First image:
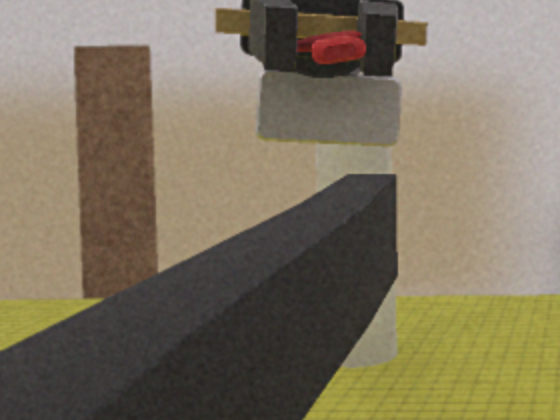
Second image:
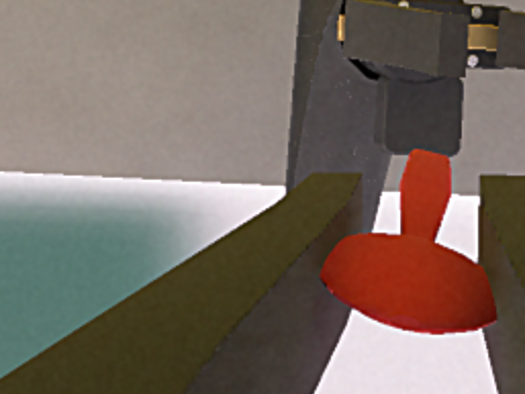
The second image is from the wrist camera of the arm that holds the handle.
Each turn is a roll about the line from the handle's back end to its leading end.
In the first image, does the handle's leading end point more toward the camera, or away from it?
Toward
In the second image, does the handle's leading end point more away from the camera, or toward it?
Away
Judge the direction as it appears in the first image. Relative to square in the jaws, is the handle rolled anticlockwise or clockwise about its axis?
Anticlockwise
